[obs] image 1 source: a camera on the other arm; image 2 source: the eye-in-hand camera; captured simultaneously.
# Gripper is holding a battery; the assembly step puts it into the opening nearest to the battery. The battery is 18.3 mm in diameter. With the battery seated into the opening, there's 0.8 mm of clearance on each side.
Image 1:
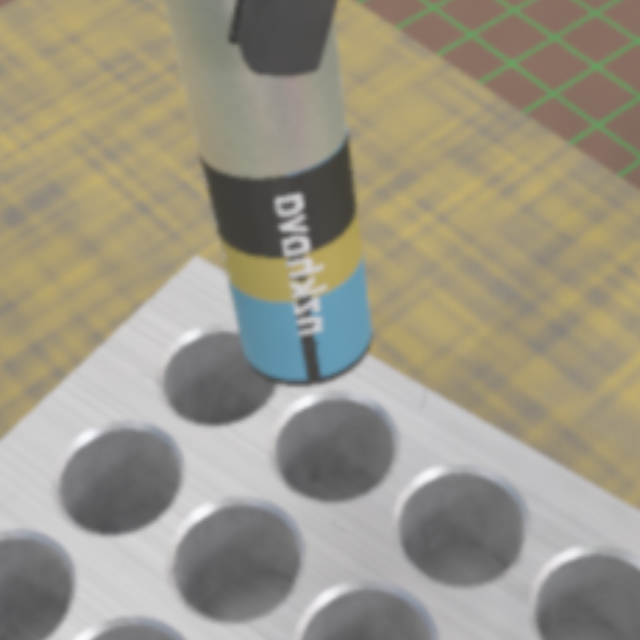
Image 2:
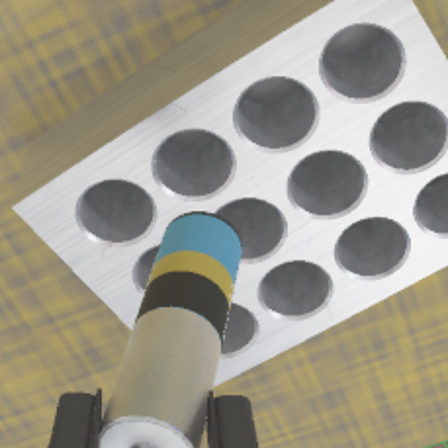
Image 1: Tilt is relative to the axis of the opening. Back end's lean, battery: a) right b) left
b
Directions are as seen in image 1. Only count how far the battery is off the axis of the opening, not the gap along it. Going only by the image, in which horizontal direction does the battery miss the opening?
Leftward
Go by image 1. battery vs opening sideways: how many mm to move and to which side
2.1 mm, right
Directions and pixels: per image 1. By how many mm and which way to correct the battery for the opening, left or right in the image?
2.1 mm right
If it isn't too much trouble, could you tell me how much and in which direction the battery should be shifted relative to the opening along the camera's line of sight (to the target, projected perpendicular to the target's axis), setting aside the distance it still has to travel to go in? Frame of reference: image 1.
1.8 mm away from the camera
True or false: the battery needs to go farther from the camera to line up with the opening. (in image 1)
True
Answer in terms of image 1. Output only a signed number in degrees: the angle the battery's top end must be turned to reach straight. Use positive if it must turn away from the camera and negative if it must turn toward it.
-10.3
